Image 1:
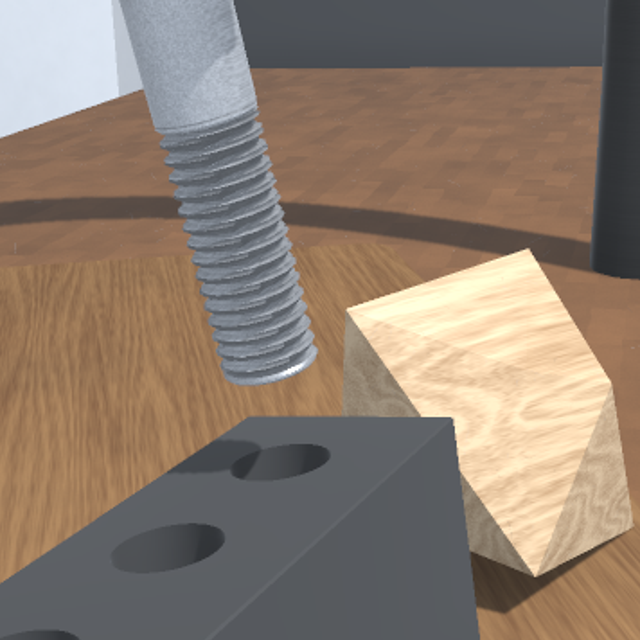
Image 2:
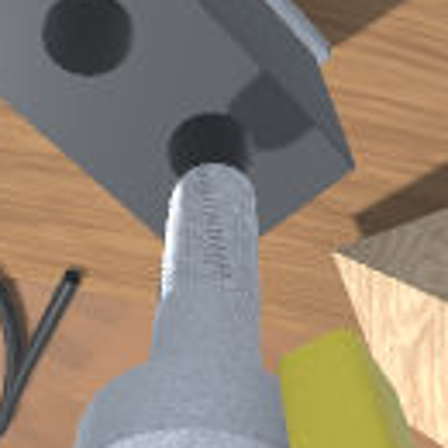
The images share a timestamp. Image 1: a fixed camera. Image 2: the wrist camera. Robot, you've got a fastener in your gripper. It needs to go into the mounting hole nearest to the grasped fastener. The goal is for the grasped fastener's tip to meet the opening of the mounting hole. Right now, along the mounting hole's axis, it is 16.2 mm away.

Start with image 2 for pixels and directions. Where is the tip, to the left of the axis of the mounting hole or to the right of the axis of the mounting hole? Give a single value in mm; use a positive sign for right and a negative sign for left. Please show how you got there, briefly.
Tip at (214, 201), mounting hole at (210, 151)
Gap along the axis ≈ 16.2 mm
Pushed straight in, it lands at (209, 156)
Its miss has a component of 1.3 px left
Scale that way ≈ 5.08 px/mm
Offset = 1.3 / 5.08 = 0.3 mm
Answer: -0.3
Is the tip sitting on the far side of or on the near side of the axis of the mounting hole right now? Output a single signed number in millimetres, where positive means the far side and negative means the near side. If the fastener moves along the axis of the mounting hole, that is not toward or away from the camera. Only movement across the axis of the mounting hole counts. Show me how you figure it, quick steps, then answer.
Image 2: tip at (214, 201), mounting hole at (210, 151)
Image 1: tip at (270, 366), mounting hole at (280, 461)
Let g be the gap along the axis, d the offset away from image 2's camera, and s the offset to the right in image 2
s ≈ -0.3 mm
In image 2 it looks 9.1 mm out along the axis: 0.5 g + 0.87 d = 9.1
In image 1 it looks 15.4 mm out along the axis: 0.95 g + 0.12 d + 0.3 s = 15.4
Solving: g = 16.2 mm, d = 1.2 mm
Answer: 1.2
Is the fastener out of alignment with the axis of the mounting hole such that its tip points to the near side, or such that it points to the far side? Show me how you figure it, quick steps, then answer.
If it were straight, the fastener would be seen about 33° from end-on
It's seen about 27° from end-on
Its back end leans 33 - 27 = 6° to the near side, so its tip points to the far side
Answer: far side
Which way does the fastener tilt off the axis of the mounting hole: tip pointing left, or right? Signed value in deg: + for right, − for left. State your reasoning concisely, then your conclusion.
Tip at (214, 201)
50 mm back along its center line: (204, 365)
If it were straight, that would be at (234, 395)
The difference has a component of 25.7 px left
At about 7.17 px/mm, that's 25.7 / 7.17 = 3.6 mm
Its back end leans asin(3.6 / 50) = 4° that way, so its tip points right
Answer: 4
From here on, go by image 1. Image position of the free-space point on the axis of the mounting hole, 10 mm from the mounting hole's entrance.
(270, 404)
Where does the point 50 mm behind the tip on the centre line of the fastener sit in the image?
(188, 48)
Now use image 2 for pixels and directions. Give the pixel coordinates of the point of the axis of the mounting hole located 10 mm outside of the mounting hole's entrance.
(213, 177)
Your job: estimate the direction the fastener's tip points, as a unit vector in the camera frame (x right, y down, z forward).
[0.09, -0.54, 0.84]
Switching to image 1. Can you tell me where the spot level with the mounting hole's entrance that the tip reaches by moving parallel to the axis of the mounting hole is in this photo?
(286, 460)
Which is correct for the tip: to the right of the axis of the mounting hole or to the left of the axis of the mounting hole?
right
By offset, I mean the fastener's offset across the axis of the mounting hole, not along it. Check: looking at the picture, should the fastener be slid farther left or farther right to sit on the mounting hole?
Farther left
